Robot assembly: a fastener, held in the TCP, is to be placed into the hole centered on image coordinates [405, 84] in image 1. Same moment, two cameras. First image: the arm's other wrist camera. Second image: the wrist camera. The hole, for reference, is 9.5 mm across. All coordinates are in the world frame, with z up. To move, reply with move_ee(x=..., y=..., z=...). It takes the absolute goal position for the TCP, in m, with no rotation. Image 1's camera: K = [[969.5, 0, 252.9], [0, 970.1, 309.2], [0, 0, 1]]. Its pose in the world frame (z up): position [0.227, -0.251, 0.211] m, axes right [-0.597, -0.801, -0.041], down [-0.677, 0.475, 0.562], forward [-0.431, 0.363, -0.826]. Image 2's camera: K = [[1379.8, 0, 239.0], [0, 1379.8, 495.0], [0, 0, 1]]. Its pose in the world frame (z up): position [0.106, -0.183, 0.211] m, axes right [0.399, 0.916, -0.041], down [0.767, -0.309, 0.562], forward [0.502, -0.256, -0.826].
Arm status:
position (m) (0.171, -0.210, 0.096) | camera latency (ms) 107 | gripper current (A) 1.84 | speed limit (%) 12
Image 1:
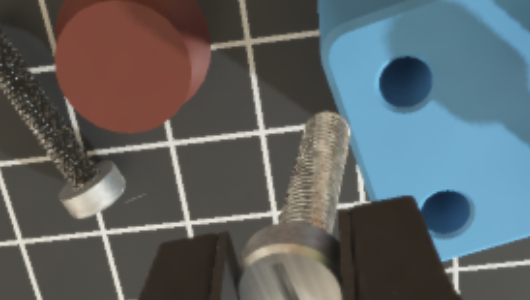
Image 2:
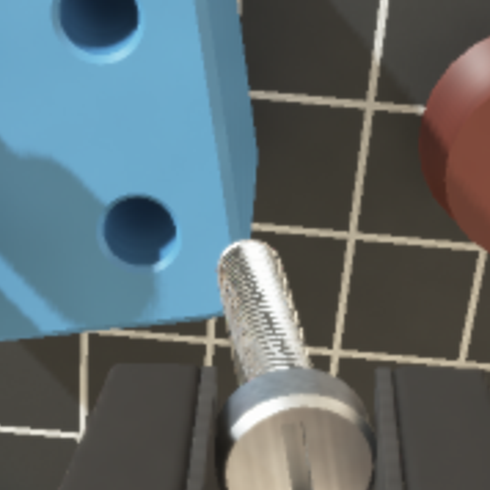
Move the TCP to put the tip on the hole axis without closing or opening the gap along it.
move_ee(x=0.166, y=-0.224, z=0.096)
